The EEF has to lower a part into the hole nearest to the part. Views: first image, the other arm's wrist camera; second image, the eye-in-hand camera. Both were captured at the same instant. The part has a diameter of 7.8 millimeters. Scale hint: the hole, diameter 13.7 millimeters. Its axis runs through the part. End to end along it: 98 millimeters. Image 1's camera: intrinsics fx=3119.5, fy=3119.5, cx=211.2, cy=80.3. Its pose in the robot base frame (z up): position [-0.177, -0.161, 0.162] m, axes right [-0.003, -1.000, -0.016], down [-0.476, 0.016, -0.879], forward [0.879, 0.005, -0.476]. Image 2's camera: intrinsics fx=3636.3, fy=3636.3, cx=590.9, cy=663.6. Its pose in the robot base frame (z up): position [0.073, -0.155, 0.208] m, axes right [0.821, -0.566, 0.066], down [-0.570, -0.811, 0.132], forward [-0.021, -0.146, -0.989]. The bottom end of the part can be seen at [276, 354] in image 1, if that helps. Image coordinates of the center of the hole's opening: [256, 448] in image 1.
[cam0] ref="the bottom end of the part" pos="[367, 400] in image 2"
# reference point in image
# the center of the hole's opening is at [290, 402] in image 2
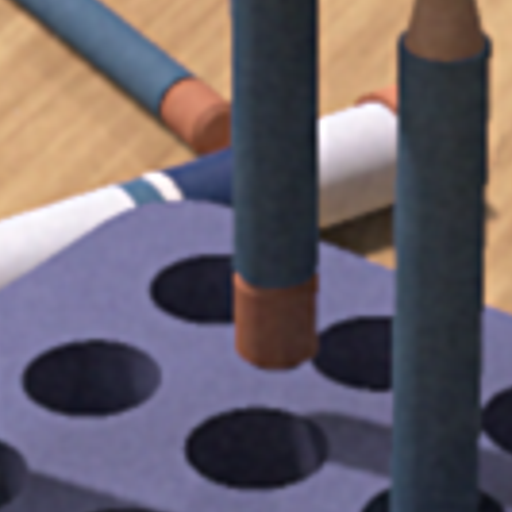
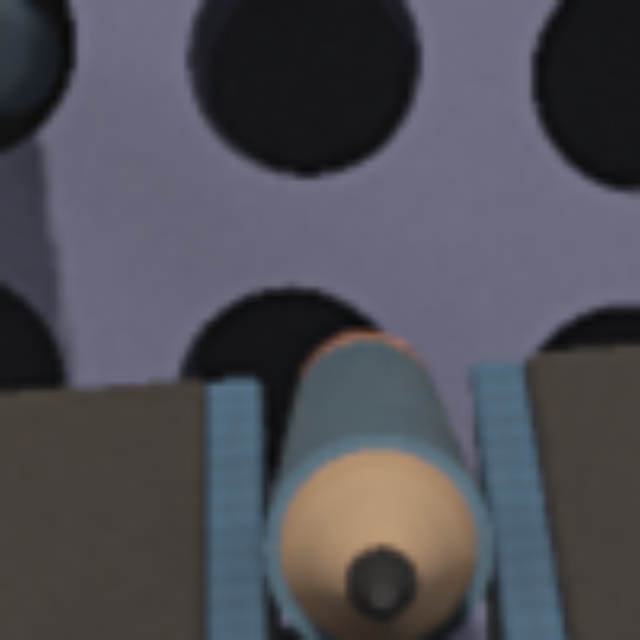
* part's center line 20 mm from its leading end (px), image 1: [275, 169]
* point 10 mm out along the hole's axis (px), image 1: [255, 358]
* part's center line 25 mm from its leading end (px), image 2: [369, 430]
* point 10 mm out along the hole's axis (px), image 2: [288, 413]
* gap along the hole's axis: 7.7 mm
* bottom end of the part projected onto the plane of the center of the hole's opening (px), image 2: [366, 392]
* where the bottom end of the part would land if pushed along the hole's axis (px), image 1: [277, 423]
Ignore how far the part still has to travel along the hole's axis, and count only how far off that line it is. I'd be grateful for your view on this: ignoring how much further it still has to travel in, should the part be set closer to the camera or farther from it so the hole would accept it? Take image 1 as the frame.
closer
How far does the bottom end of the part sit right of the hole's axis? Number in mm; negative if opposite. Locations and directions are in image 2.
4.4
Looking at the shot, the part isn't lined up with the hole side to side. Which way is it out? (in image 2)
Right
